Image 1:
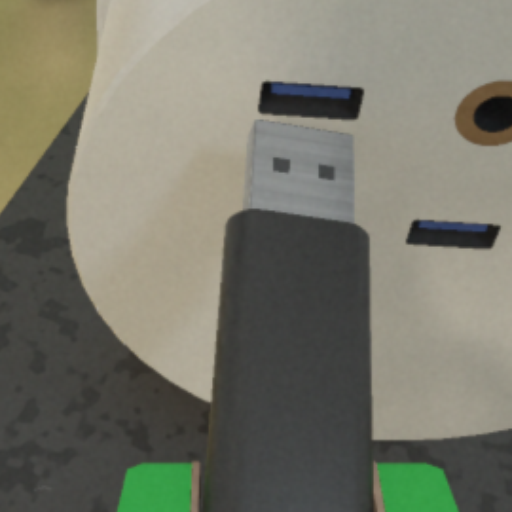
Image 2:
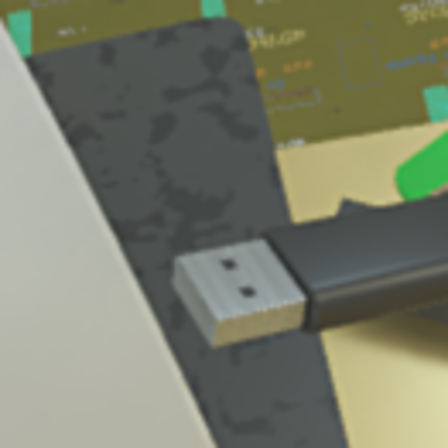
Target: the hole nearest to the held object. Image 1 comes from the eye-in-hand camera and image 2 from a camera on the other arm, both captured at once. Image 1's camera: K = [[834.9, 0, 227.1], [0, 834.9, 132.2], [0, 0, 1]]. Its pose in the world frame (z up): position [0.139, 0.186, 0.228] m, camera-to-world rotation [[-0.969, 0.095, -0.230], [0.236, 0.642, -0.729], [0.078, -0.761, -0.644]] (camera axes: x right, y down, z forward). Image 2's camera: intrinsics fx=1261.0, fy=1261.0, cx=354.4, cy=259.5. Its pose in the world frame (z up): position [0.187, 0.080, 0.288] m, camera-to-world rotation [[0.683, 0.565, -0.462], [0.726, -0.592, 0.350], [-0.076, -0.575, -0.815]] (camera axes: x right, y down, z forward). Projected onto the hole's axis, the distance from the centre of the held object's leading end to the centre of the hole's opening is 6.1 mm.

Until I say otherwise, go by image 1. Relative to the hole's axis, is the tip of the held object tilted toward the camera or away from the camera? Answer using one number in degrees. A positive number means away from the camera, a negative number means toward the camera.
-19
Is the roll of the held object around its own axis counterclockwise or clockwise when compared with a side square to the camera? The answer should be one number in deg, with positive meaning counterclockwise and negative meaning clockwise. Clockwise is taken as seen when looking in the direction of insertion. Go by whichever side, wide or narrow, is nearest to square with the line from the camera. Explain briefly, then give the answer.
Across its tip, its midline runs from (251, 127) to (348, 142)
Square to the camera, that would run from (249, 133) to (351, 136)
So it's rolled about 14° clockwise
Final answer: -14
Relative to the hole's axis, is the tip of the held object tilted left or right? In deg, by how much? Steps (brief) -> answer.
Tip at (300, 135)
30 mm back along its center line: (291, 391)
If it were straight, that would be at (318, 347)
The difference has a component of 32.7 px left
At about 10.43 px/mm, that's 32.7 / 10.43 = 3.1 mm
Its rear end leans asin(3.1 / 30) = 6° that way, so its tip points right
Final answer: 6 deg right
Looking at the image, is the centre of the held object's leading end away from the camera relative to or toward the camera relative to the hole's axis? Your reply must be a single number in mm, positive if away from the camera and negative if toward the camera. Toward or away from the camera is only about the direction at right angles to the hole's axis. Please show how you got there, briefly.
Image 1: tip at (300, 135), hole at (310, 101)
Image 2: tip at (192, 301), hole at (139, 313)
Let g be the gap along the axis, d the offset away from image 1's camera, and s the offset to the right in image 1
s ≈ -1.6 mm
In image 1 it looks 3.9 mm out along the axis: 0.62 g + 0.78 d + 0.01 s = 3.9
In image 2 it looks 6.1 mm out along the axis: 1.0 g - 0.05 d - 0.02 s = 6.1
Solving: g = 6.1 mm, d = 0.2 mm
Final answer: 0.2
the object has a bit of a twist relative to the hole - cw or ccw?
cw
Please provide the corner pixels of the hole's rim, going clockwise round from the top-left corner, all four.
(261, 80), (365, 87), (357, 121), (257, 114)
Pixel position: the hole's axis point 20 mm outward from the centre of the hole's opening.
(322, 217)
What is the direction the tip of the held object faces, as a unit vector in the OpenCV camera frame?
[0.07, -0.86, 0.50]
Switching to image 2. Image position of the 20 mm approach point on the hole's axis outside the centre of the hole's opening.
(290, 240)
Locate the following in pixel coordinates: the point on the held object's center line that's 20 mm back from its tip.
(339, 269)
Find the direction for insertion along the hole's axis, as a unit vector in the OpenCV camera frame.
[-0.87, 0.43, -0.22]
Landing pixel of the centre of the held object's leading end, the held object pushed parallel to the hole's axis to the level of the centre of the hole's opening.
(145, 324)
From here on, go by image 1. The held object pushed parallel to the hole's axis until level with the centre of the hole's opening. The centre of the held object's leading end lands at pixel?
(297, 103)
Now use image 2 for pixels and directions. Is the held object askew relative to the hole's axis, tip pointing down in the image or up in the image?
Up
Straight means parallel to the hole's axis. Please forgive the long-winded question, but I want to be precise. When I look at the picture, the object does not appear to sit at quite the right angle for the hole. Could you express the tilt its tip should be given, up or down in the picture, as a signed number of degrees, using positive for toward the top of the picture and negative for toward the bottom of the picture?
-13°
